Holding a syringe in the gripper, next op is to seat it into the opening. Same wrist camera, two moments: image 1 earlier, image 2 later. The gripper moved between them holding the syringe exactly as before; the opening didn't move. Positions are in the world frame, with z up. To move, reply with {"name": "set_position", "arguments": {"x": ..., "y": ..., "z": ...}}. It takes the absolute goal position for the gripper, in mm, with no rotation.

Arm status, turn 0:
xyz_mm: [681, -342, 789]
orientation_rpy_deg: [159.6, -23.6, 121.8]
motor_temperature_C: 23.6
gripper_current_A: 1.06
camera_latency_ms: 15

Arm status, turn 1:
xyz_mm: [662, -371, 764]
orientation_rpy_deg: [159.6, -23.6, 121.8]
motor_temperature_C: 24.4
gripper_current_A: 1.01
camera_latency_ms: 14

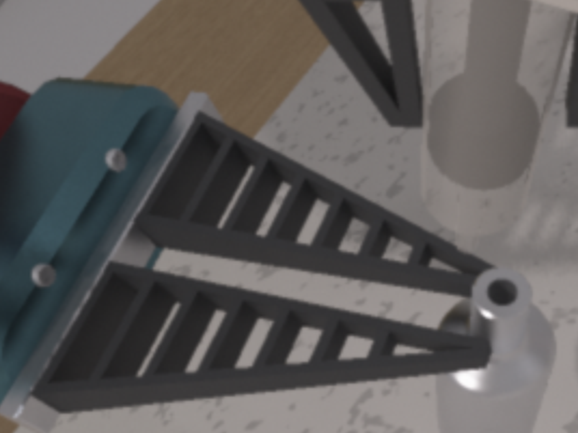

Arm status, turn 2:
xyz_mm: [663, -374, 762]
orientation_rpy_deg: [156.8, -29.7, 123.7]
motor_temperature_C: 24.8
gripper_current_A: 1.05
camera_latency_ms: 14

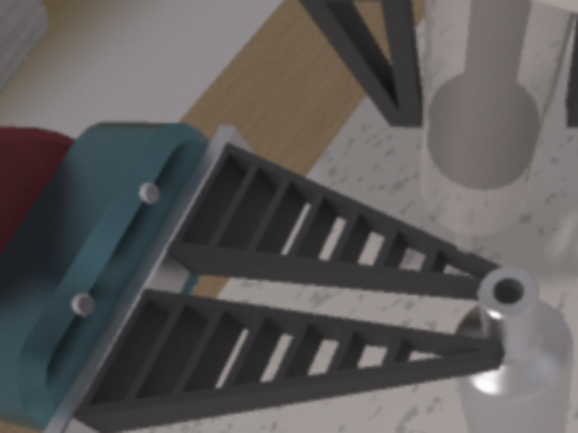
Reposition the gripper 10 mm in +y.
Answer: {"name": "set_position", "arguments": {"x": 663, "y": -364, "z": 762}}
